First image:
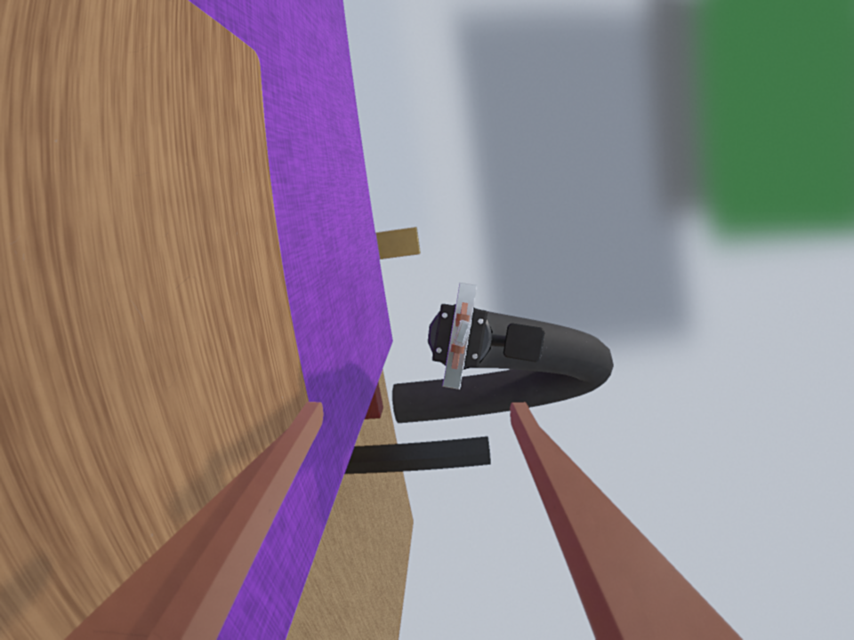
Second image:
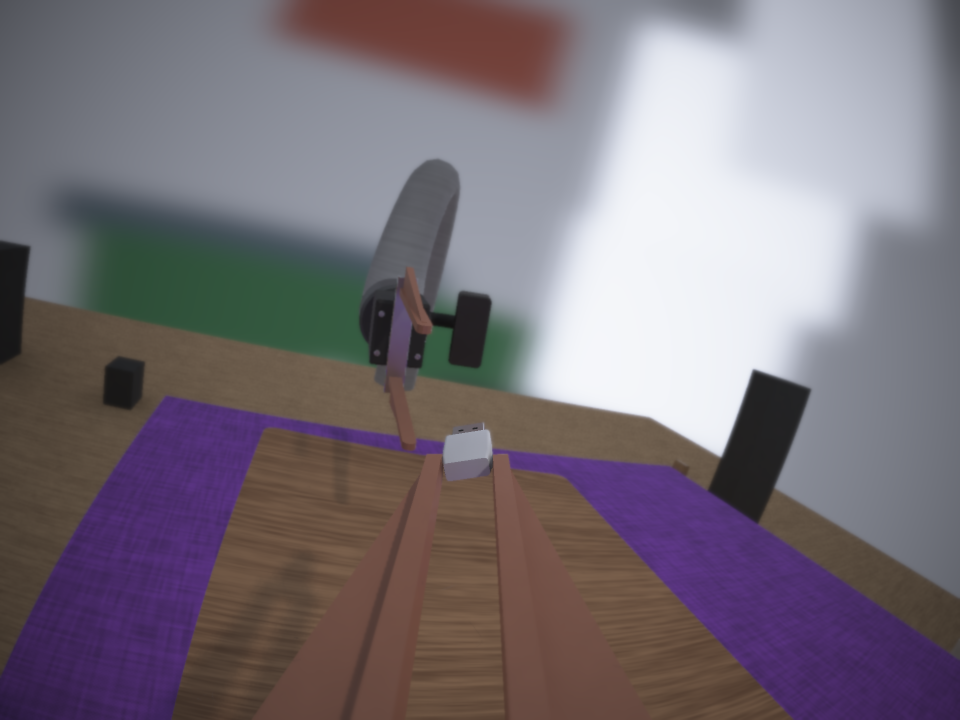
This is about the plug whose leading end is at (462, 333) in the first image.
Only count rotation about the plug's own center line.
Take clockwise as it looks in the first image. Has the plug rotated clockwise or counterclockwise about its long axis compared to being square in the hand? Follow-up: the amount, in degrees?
10 degrees clockwise
